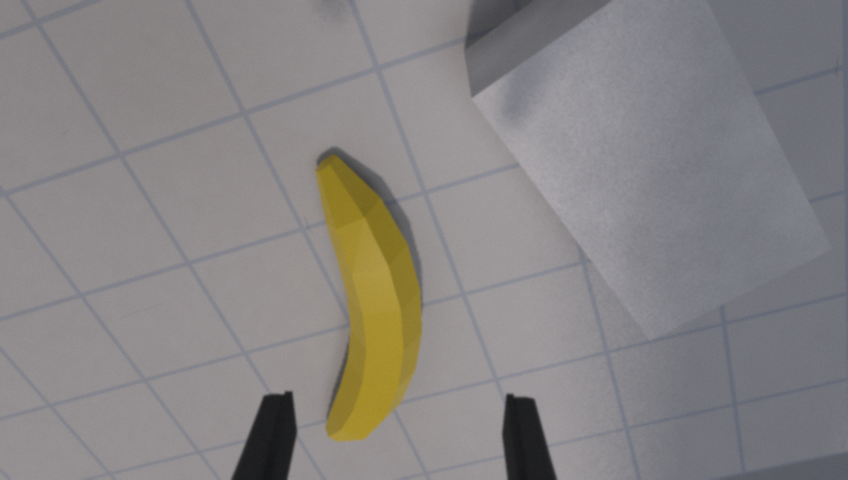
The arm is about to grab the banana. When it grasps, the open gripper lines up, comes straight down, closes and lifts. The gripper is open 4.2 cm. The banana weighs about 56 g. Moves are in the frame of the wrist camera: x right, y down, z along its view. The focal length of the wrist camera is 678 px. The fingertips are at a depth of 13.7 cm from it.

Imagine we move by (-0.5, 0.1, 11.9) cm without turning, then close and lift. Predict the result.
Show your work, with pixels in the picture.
Open fingertips: (341, 333) and (452, 334)
Their height above the table: 2.8 cm
Way in: clear.
Between the pads: nothing. They close 0.3 cm short of it.
Answer: The fingers miss it, and close on air.

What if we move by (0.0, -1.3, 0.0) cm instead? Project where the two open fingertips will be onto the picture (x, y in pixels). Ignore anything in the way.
(295, 345) and (503, 348)
